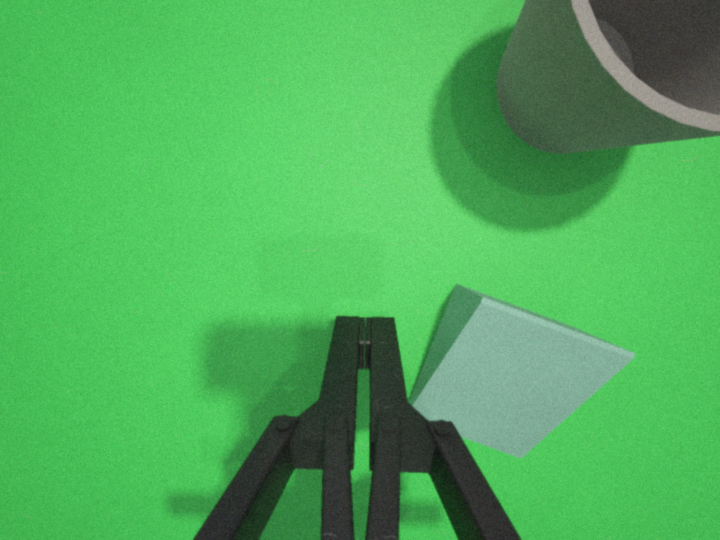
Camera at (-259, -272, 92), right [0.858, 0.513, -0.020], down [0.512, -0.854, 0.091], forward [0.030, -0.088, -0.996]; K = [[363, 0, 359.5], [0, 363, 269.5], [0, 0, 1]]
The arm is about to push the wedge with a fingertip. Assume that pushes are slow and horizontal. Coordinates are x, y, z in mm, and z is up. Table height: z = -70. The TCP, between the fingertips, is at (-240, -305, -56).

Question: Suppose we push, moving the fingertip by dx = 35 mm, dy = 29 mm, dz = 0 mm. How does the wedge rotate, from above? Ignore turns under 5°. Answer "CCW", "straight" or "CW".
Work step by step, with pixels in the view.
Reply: The push goes from (364, 329) to (476, 313).
In the view, it goes mostly right.
The center of mass is at (506, 362).
The push's line passes above the center of mass.
Pushing right, above the center of mass, turns it clockwise.
Answer: CW

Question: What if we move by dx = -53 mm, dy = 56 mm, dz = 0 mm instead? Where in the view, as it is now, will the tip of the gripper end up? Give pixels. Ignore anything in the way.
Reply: (322, 142)

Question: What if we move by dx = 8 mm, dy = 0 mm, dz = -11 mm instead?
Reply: (380, 331)
